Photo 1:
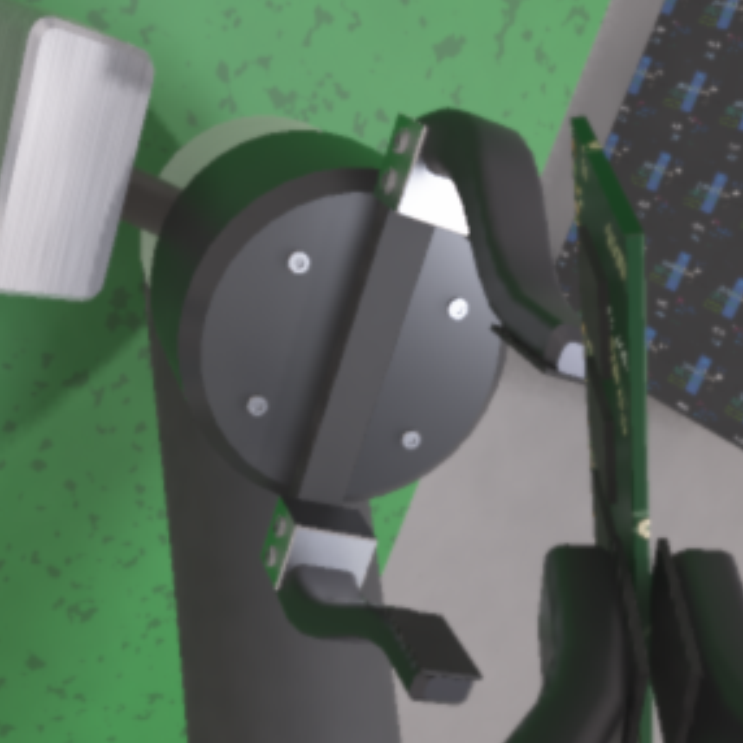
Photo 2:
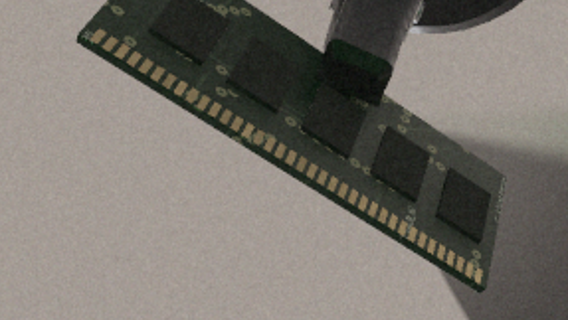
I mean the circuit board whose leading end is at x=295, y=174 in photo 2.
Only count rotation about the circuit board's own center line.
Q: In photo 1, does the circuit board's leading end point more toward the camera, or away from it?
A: away

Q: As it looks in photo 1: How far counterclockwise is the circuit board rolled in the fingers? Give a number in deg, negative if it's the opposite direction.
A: +9
